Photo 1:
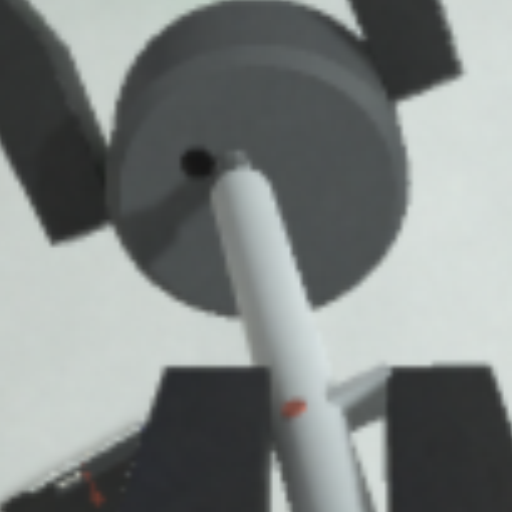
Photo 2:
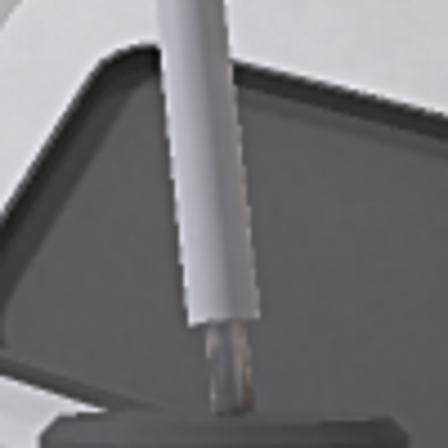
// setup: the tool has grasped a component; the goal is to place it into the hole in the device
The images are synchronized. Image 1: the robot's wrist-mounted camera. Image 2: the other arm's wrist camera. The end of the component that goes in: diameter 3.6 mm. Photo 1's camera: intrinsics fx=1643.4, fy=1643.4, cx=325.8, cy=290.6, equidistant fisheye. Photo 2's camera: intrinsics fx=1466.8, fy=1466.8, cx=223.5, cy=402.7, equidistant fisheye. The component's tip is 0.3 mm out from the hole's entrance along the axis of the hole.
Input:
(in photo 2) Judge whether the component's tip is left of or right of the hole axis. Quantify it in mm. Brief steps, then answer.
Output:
Tip at [234, 414], hole at [274, 418]
Gap along the axis ≈ 0.3 mm
Pushed straight in, it lands at [234, 418]
Its miss has a component of 40.3 px left
Scale that way ≈ 11.57 px/mm
Offset = 40.3 / 11.57 = 3.5 mm
So: Left, 3.5 mm
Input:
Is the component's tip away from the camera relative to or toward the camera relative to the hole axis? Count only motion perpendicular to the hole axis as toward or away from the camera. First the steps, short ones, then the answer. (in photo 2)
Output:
Photo 2: tip at [234, 414], hole at [274, 418]
Photo 1: tip at [232, 163], hole at [197, 163]
Let g be the gap along the axis, d the offset away from photo 2's camera, and s the offset to the right in photo 2
s ≈ -3.5 mm
In photo 2 it looks 0.4 mm out along the axis: 1.0 g + 0.04 d = 0.4
In photo 1 it looks -0.2 mm out along the axis: 0.42 g + 0.81 d + 0.41 s = -0.2
Solving: g = 0.3 mm, d = 1.3 mm
So: Away
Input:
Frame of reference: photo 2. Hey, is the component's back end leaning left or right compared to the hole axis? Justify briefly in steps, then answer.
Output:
Tip at [234, 414]
30 mm back along its center line: [198, 77]
If it were straight, that would be at [233, 72]
The difference has a component of 36.1 px left
At about 11.34 px/mm, that's 36.1 / 11.34 = 3.2 mm
Its back end leans asin(3.2 / 30) = 6° that way, so its tip points right
So: Left
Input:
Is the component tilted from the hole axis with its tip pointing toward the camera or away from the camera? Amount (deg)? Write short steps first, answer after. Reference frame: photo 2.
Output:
If it were straight, the component would be seen about 88° from end-on
It's seen about 90° from end-on
Its back end leans 90 - 88 = 2° away from the camera, so its tip points toward the camera
So: Toward, 2°
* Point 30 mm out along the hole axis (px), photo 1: [192, 301]
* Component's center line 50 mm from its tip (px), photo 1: [306, 420]
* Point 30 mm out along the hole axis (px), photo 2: [273, 72]
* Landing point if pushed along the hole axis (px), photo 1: [232, 161]
